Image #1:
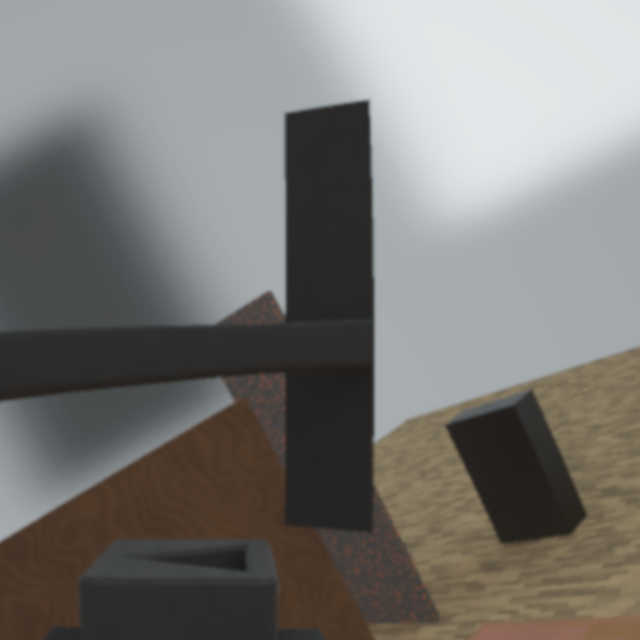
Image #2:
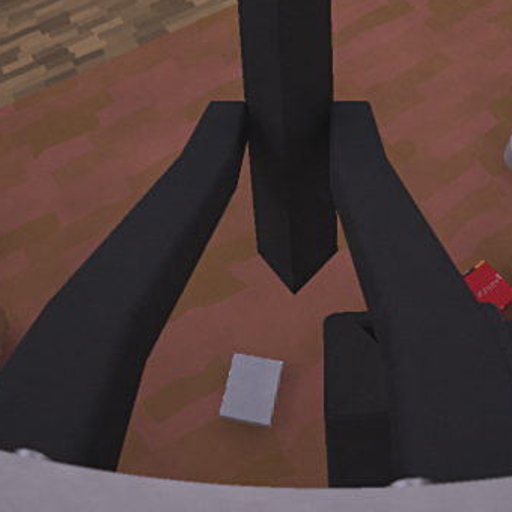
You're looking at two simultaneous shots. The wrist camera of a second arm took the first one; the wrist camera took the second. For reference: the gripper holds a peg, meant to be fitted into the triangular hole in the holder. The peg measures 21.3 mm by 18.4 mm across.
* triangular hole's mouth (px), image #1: (206, 556)
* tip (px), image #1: (338, 525)
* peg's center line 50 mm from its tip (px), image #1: (340, 303)
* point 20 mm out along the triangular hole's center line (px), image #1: (206, 451)
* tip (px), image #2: (296, 265)
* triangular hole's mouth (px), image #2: (420, 341)
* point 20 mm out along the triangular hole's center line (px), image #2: (423, 274)
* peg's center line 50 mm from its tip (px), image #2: (286, 88)
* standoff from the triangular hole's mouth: 1.8 mm
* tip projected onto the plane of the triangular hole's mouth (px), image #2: (296, 271)
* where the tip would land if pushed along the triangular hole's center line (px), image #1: (338, 533)

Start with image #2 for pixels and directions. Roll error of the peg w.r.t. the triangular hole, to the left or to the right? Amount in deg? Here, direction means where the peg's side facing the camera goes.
left, 1°

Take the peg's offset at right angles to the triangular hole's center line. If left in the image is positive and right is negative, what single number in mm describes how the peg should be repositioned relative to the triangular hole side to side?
-29.0 mm

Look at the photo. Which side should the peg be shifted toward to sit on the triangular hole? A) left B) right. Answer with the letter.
B

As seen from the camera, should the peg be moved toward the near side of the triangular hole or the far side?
near

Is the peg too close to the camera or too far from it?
Too far

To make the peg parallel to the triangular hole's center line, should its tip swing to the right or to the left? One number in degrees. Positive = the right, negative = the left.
0

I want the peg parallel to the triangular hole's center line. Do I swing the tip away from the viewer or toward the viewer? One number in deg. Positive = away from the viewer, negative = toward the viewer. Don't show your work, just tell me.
0

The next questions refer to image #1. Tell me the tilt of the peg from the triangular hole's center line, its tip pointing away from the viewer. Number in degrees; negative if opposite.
0

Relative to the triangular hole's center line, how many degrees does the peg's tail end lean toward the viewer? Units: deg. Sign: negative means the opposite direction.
0
